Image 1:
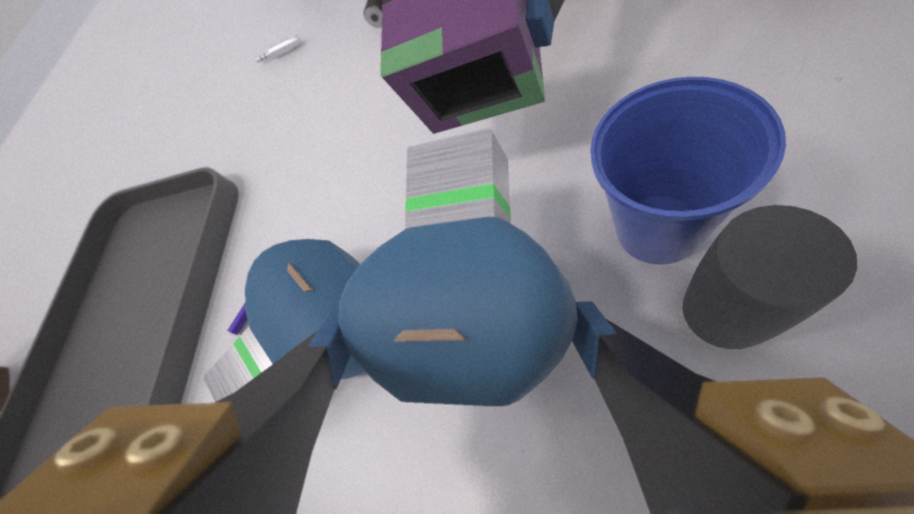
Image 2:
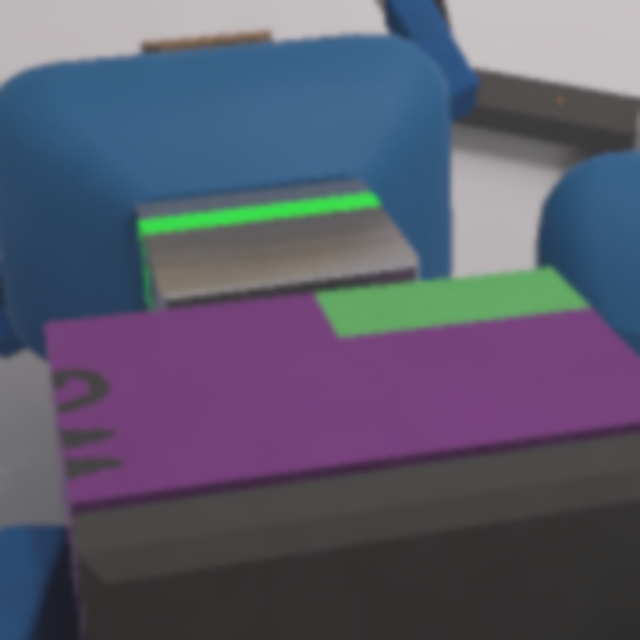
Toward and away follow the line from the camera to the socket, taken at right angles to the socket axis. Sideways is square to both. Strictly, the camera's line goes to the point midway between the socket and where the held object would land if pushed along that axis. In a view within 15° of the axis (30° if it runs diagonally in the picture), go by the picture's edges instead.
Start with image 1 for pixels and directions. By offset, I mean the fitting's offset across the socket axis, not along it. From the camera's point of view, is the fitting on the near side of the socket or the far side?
The far side.
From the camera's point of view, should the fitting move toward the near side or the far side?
Toward the near side.
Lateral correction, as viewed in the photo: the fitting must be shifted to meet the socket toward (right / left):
Right
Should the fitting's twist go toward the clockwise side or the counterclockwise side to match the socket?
counterclockwise
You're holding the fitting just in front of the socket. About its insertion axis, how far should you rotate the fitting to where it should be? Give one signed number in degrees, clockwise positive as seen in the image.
-2°
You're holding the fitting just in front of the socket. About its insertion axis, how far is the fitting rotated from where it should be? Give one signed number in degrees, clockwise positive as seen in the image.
+2°
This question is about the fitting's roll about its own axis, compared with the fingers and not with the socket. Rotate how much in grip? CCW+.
-22°
